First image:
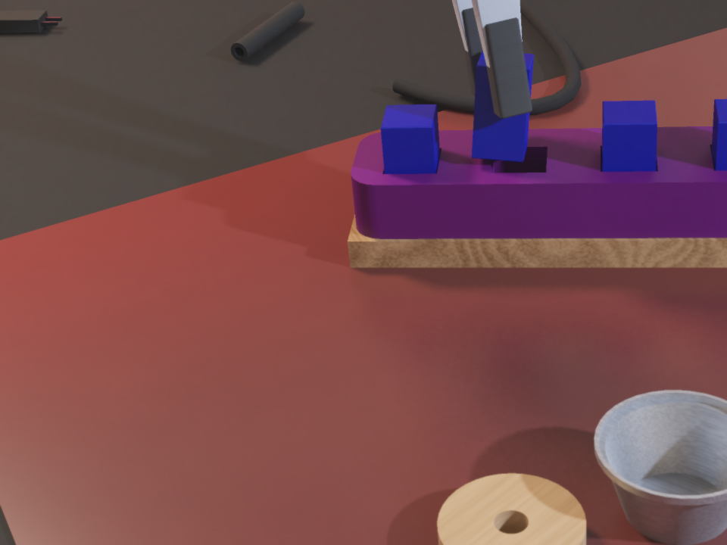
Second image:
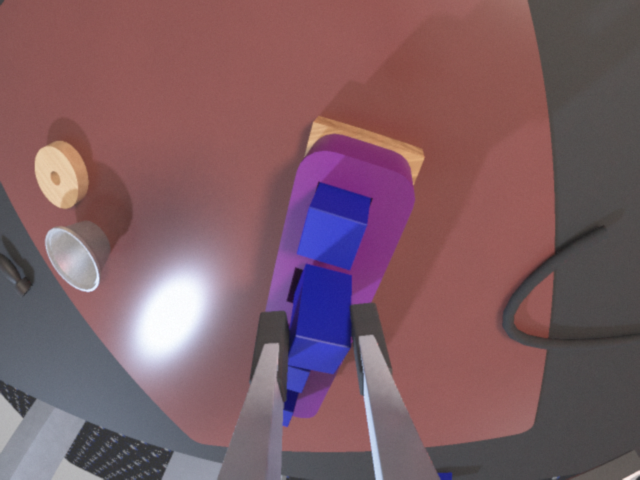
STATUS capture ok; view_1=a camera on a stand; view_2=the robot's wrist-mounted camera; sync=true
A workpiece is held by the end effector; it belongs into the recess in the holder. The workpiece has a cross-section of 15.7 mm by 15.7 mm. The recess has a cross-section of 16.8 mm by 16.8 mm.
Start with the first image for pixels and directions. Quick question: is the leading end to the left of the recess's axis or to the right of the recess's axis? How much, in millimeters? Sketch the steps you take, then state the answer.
Leading end at (499, 151), recess at (519, 159)
Gap along the axis ≈ 1.7 mm
Pushed straight in, it lands at (499, 156)
Its miss has a component of 19.2 px to the left
Scale that way ≈ 3.28 px/mm
Offset = 19.2 / 3.28 = 5.9 mm
Answer: left, 5.9 mm
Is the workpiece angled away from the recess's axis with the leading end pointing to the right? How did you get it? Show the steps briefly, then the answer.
Leading end at (499, 151)
10 mm back along its center line: (501, 120)
If it were straight, that would be at (498, 122)
The difference has a component of 3.1 px to the right
At about 3.31 px/mm, that's 3.1 / 3.31 = 0.9 mm
Its rear end leans asin(0.9 / 10) = 5° that way, so its leading end points to the left
Answer: no
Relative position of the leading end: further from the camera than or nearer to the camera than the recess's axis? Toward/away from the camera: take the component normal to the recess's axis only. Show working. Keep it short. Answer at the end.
The first image: leading end at (499, 151), recess at (519, 159)
The second image: leading end at (322, 284), recess at (313, 291)
Let g be the gap along the axis, d the offset away from the first image's camera, and s the offset to the right in the first image
s ≈ -5.9 mm
In the first image it looks 2.7 mm out along the axis: 0.88 g + 0.47 d = 2.7
In the second image it looks 2.3 mm across the axis (right is positive): 1.0 d + 0.04 s = 2.3
Solving: g = 1.7 mm, d = 2.5 mm
Answer: further
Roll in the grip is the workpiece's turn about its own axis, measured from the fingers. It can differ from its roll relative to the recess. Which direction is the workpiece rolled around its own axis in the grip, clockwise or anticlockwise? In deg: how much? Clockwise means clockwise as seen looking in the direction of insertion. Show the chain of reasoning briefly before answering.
Across its leading end, its midline runs from (474, 149) to (525, 153)
Square in the fingers, that would run from (475, 152) to (524, 150)
So it's rolled about 21° clockwise
Answer: clockwise, 21 degrees
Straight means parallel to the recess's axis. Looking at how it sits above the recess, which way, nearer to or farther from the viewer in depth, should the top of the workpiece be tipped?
Toward the viewer
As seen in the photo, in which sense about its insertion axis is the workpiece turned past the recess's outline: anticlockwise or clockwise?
clockwise
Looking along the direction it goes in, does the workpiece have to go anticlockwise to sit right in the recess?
Yes
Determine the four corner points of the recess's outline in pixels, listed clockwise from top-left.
(493, 147), (547, 146), (546, 172), (490, 173)
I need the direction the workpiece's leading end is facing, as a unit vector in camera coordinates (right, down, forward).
[-0.02, 0.90, 0.43]
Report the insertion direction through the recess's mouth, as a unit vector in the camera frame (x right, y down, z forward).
[0.09, 0.84, 0.53]
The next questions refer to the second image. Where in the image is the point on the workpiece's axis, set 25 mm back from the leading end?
(317, 344)
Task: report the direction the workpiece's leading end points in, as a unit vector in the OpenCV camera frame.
[0.05, -0.62, 0.78]
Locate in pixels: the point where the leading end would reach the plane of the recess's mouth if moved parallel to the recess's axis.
(323, 281)
